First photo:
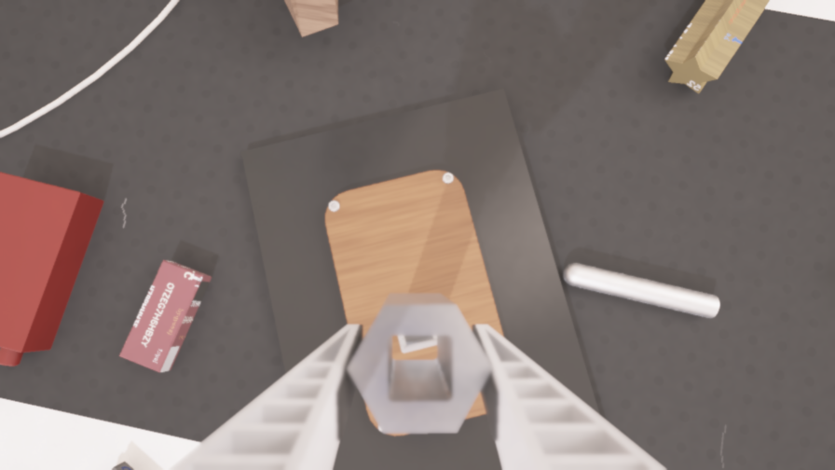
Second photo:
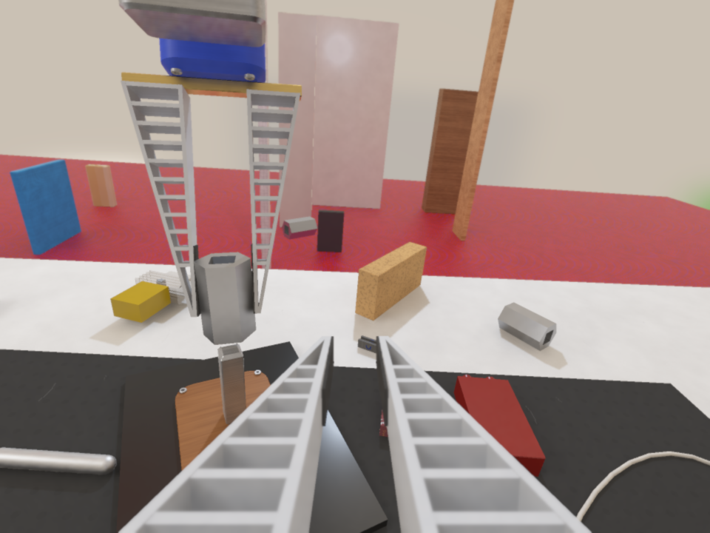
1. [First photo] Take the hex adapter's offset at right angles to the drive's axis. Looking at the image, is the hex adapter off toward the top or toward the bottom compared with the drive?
It's off toward the bottom of the image.
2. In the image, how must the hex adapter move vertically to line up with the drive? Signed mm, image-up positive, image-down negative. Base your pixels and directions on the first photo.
+2.1 mm
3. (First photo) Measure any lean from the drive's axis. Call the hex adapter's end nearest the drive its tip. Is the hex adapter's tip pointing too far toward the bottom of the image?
No
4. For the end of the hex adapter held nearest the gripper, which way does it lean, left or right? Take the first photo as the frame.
right
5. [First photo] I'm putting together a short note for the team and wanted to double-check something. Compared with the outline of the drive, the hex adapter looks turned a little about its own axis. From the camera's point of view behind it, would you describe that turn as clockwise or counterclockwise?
Clockwise
